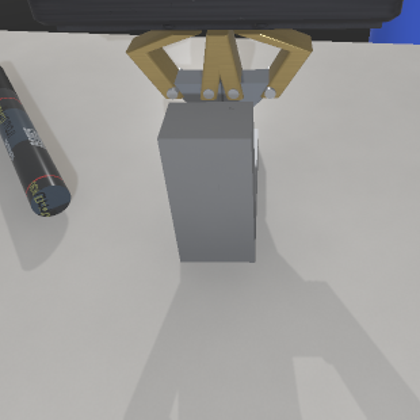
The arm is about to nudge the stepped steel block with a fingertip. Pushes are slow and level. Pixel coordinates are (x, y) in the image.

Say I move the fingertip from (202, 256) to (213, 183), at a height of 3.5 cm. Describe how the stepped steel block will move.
It slides along with almost no turn.
